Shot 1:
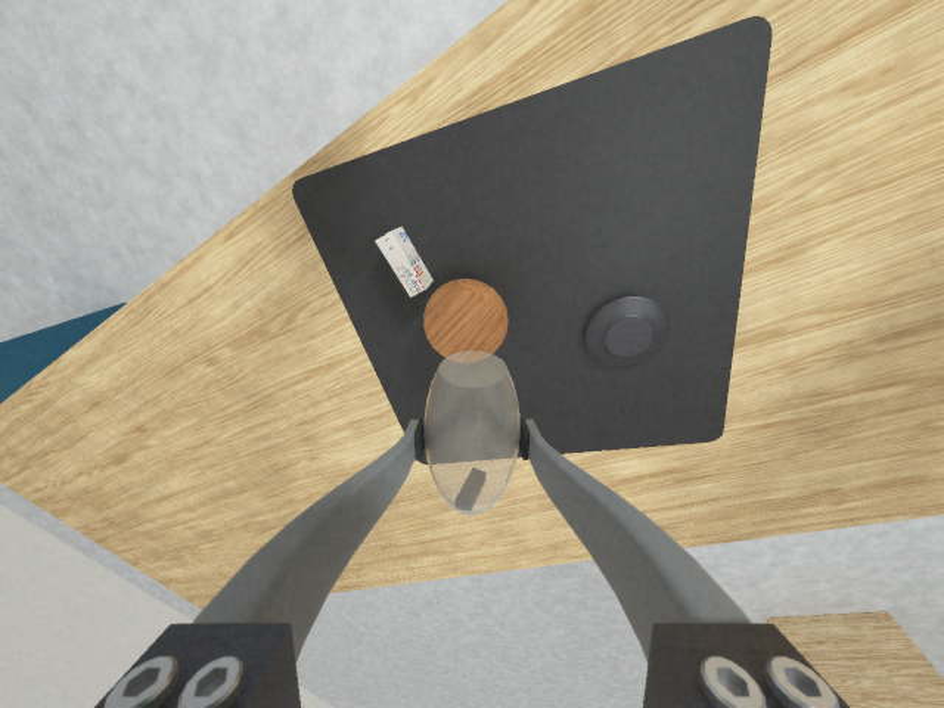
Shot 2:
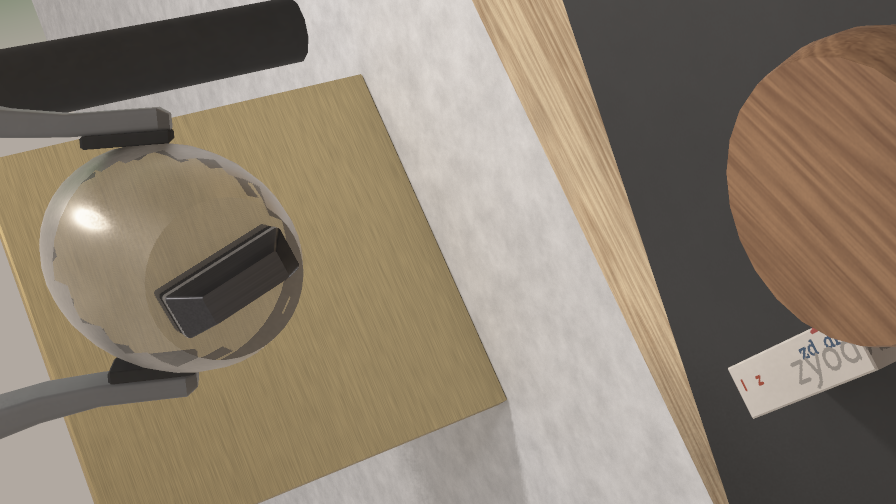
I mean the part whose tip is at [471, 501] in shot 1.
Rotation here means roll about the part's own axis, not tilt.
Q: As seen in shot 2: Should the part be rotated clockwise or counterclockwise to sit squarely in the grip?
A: clockwise

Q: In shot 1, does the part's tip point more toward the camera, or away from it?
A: away

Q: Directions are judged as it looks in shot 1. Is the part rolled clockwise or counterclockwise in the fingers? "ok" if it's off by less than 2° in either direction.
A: clockwise
